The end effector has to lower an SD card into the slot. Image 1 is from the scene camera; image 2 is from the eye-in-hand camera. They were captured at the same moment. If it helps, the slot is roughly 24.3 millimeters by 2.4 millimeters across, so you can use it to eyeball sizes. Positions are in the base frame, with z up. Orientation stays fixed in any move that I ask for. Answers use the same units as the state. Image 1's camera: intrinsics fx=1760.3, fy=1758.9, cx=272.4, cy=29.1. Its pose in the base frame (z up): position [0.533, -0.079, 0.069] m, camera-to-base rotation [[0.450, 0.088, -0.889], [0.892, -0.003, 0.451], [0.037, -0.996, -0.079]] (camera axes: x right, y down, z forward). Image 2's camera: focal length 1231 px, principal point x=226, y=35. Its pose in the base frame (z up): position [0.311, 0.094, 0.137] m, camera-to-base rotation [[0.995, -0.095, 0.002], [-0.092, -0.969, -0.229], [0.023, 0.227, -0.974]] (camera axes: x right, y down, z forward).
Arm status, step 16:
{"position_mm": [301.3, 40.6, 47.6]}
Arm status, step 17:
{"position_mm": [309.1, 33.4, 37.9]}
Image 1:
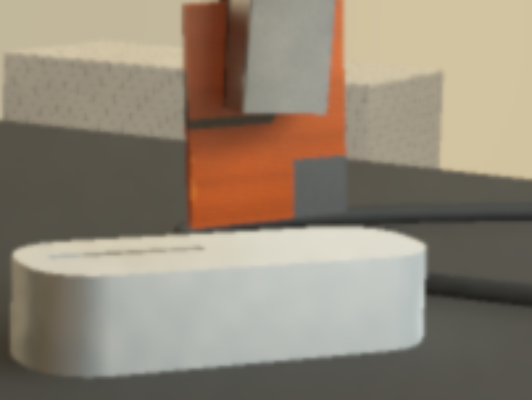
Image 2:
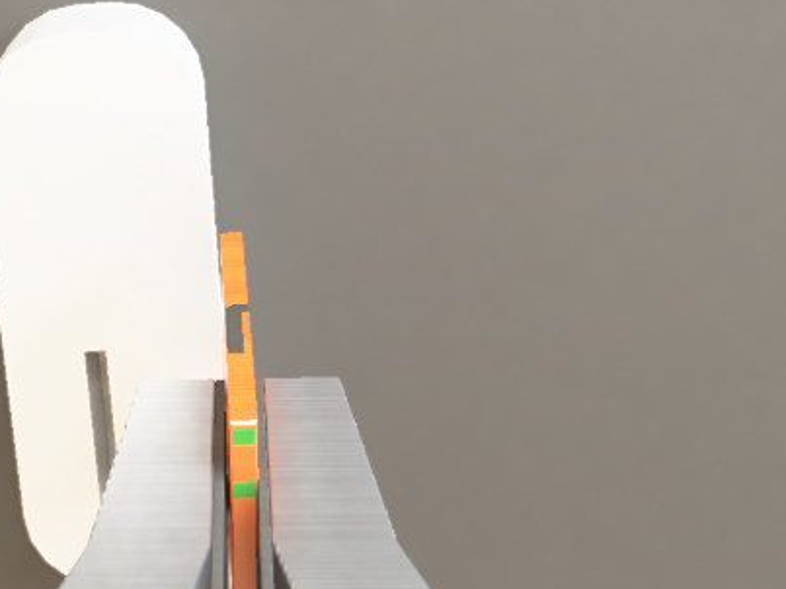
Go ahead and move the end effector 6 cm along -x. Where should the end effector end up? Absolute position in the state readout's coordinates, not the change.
[249.1, 33.4, 37.9]
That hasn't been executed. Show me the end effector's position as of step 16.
[301.3, 40.6, 47.6]
